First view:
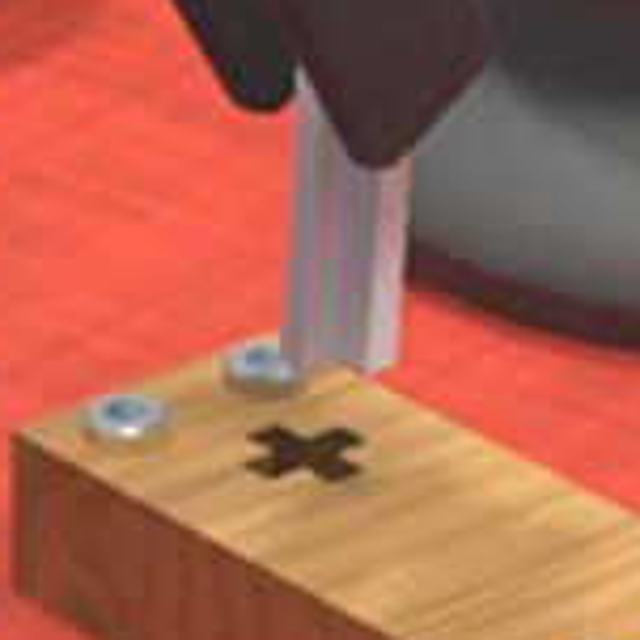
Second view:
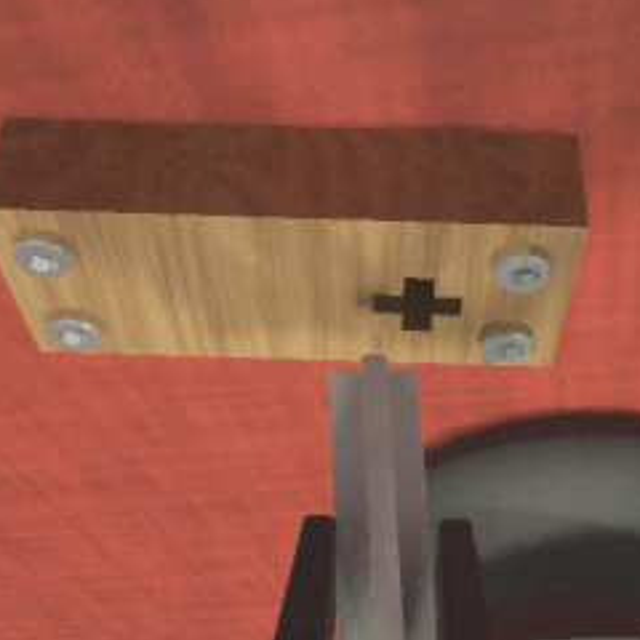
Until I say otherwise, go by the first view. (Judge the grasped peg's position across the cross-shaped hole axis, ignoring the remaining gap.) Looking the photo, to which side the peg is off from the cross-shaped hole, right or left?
Right
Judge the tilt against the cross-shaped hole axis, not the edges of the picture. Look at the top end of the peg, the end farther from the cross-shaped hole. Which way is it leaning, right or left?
Right
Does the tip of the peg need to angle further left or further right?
Further right
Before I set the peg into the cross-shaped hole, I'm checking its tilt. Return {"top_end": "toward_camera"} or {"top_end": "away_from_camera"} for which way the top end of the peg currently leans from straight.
{"top_end": "away_from_camera"}
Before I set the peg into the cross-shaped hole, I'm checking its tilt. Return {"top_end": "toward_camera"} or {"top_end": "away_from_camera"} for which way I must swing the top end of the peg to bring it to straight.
{"top_end": "toward_camera"}
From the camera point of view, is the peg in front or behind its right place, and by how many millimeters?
In front, 4.1 mm
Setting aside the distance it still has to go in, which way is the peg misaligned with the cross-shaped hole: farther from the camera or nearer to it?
Nearer
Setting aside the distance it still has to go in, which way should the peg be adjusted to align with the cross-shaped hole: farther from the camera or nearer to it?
Farther
